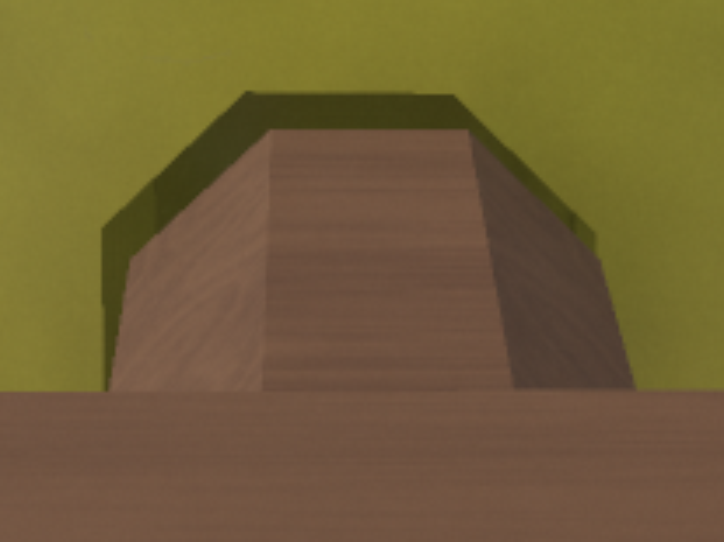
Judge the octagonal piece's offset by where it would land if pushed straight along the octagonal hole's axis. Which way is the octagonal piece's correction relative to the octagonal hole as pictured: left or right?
Left

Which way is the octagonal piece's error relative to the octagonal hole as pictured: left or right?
Right

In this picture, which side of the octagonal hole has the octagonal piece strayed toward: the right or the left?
It has strayed toward the right.

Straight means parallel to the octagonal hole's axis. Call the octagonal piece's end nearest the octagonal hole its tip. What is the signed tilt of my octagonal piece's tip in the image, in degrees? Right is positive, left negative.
-4°

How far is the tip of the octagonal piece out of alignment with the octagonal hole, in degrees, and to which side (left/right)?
4 degrees, left

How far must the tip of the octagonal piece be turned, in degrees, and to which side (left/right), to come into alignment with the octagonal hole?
4 degrees, right
